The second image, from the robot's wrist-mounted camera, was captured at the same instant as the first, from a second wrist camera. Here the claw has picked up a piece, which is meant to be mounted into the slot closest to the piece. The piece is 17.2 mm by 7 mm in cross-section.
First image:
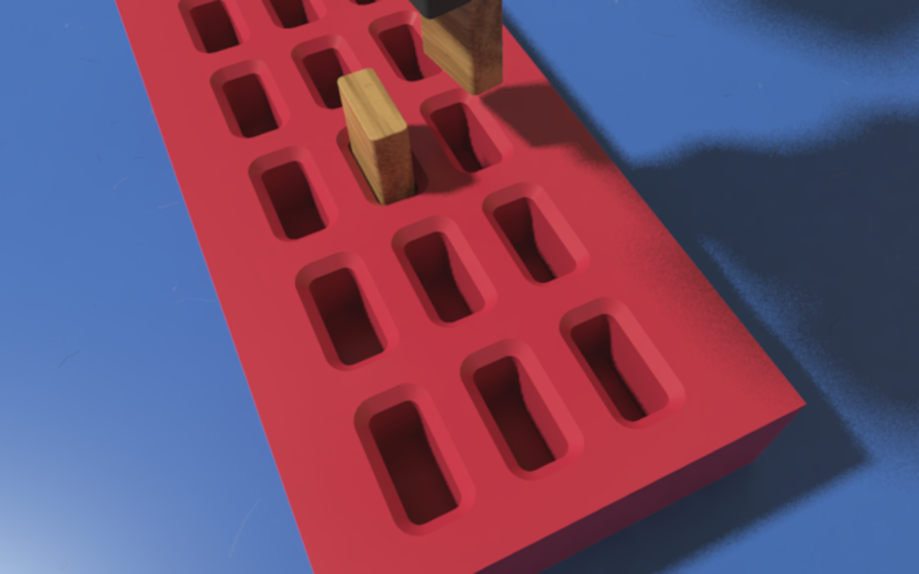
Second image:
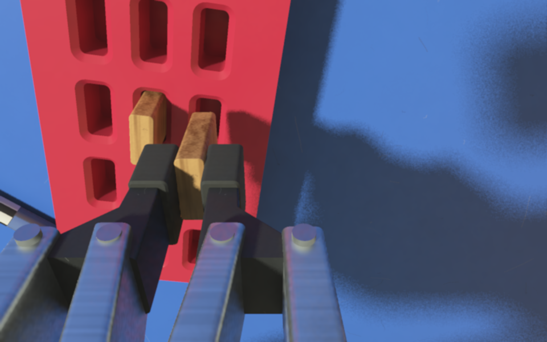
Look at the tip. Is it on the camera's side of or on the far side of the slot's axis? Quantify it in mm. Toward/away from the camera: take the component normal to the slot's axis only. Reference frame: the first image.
2.9 mm to the far side
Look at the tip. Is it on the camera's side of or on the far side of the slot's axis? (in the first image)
Far side
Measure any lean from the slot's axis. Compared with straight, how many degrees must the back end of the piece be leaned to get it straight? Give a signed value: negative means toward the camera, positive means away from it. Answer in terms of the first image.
-4°
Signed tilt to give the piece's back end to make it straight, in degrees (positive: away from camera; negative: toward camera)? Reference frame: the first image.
-4°
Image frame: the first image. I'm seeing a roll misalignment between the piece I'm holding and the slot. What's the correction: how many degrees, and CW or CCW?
8° CW
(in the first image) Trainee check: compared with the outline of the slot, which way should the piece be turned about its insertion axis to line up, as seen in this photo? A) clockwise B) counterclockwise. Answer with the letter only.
A
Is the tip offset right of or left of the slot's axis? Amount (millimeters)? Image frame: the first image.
0.2 mm left
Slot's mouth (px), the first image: (465, 128)
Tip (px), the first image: (462, 66)
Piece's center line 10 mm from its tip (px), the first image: (459, 16)
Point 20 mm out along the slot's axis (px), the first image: (463, 44)
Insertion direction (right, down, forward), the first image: [0.03, 0.54, 0.84]
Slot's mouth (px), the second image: (206, 126)
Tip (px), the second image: (205, 138)
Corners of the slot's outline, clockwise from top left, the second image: (195, 99), (221, 102), (217, 152), (192, 149)
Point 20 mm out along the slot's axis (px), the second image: (198, 158)
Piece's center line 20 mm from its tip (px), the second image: (197, 170)
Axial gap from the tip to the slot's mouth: 12.9 mm
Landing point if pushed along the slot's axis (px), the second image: (210, 119)
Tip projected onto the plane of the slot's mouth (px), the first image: (464, 118)
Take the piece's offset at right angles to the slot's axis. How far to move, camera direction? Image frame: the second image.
2.8 mm away from the camera.
